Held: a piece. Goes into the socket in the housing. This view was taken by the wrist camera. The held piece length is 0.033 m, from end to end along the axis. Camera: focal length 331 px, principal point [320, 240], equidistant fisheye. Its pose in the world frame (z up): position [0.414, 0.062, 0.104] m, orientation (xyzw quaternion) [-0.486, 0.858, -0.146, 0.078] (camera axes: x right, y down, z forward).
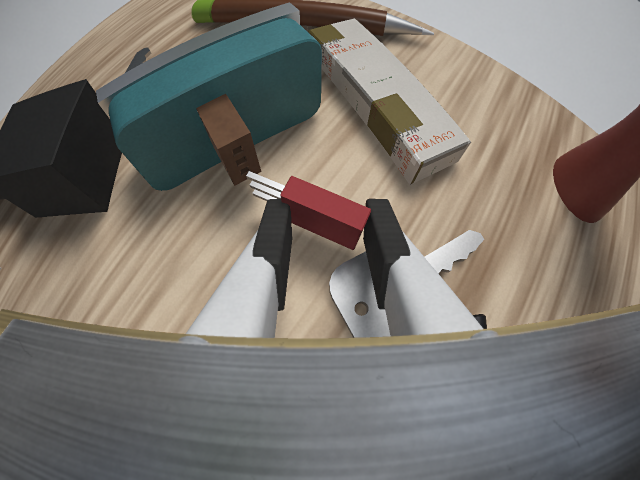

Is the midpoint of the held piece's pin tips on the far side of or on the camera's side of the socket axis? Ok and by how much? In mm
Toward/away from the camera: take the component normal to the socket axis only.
Far side, 3.9 mm

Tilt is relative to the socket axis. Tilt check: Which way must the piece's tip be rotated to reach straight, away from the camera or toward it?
The tip must be rotated 5° away from the camera.

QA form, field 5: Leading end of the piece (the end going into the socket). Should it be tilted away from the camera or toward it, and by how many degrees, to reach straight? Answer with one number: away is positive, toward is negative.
5°

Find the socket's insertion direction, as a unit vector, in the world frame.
[1.00, 0.00, 0.00]

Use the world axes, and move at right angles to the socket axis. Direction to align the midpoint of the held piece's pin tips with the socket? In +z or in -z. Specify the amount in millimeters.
+z, 4.0 mm

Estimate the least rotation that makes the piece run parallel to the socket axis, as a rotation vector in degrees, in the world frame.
[0, 1, -34]

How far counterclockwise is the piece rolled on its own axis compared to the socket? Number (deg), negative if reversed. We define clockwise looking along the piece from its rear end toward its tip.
0

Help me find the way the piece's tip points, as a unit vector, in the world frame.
[0.83, 0.56, 0.02]

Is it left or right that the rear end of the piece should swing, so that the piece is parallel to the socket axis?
Left

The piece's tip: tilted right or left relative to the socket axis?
Left

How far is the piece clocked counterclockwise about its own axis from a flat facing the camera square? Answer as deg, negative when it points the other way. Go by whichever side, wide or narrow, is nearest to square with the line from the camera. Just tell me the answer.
-22

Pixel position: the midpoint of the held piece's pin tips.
[251, 183]

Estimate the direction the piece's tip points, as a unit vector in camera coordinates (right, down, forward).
[-0.91, -0.40, 0.11]

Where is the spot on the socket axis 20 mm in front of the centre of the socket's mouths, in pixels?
[275, 219]

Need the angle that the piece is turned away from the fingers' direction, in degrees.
72°

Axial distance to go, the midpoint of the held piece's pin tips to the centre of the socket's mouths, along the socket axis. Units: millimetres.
5.4 mm

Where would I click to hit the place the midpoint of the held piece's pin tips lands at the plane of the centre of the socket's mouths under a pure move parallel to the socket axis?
[243, 169]

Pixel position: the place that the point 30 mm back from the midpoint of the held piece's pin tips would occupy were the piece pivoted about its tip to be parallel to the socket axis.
[306, 276]

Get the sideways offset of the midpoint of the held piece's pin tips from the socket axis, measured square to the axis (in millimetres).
4.0 mm
